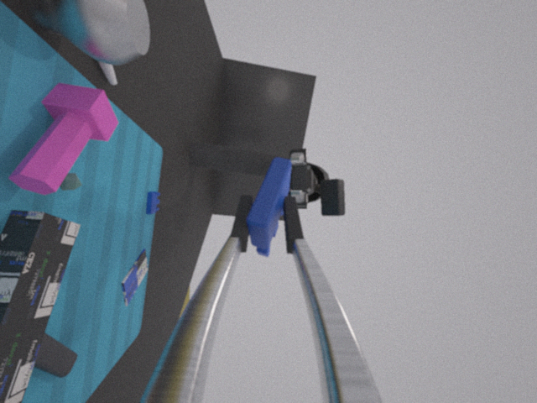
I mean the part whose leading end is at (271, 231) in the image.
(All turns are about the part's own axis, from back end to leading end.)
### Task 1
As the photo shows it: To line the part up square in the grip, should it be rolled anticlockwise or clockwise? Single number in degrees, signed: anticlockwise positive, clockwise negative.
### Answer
17
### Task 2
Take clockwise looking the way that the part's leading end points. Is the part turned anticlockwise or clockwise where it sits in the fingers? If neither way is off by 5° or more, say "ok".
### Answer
clockwise
